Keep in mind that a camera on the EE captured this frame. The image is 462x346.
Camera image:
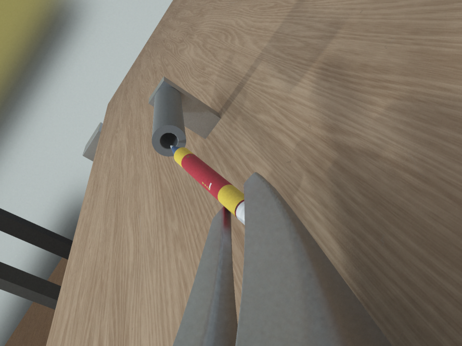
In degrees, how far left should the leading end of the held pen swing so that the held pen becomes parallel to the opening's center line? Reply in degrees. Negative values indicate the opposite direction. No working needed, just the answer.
-19
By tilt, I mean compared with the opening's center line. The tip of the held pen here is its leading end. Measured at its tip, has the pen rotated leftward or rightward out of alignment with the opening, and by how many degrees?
Leftward, 19°
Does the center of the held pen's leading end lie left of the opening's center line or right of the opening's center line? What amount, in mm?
right, 1.0 mm
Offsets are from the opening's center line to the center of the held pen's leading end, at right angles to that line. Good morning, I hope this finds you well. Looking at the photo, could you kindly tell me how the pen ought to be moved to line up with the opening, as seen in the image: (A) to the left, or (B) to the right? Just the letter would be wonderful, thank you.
A
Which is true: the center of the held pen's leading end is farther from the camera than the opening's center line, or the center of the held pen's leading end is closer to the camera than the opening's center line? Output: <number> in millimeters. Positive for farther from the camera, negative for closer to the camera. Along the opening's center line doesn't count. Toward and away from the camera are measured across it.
0.6
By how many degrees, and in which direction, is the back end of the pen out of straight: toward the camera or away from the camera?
5°, toward the camera
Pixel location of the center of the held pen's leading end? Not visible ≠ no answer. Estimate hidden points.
(171, 146)
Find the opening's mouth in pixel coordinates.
(169, 141)
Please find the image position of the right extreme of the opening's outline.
(177, 140)
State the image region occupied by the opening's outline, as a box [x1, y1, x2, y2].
[160, 133, 177, 149]
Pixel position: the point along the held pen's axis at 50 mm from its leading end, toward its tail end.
(211, 180)
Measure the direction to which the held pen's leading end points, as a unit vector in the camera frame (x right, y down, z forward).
[-0.46, -0.35, 0.82]
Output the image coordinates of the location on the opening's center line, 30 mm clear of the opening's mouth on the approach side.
(169, 165)
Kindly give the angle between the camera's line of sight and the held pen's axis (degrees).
26°
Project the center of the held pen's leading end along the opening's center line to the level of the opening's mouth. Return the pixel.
(170, 142)
